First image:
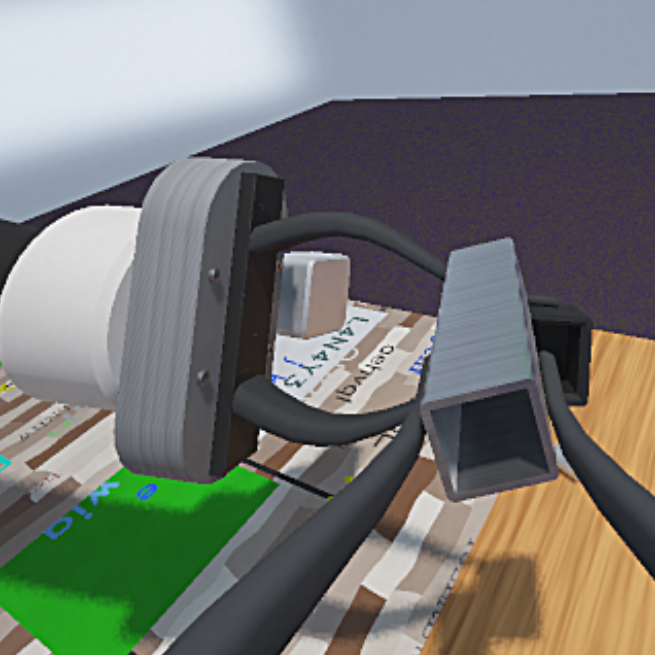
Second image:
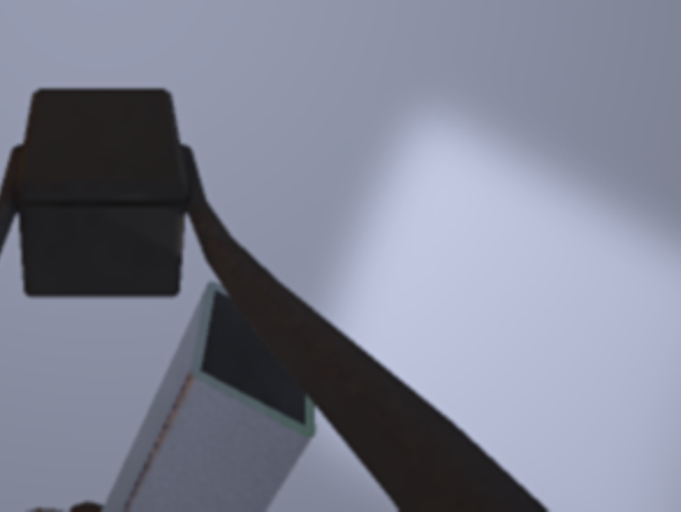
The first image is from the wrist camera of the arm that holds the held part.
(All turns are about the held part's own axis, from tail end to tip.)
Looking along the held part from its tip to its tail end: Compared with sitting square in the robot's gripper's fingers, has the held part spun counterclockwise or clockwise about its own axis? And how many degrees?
13° clockwise
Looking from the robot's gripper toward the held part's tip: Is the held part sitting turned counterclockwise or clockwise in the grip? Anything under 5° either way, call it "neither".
Counterclockwise
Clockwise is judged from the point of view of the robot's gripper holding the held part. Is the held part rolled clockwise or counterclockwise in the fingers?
Counterclockwise
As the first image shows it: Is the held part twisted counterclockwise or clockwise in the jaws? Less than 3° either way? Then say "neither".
Counterclockwise
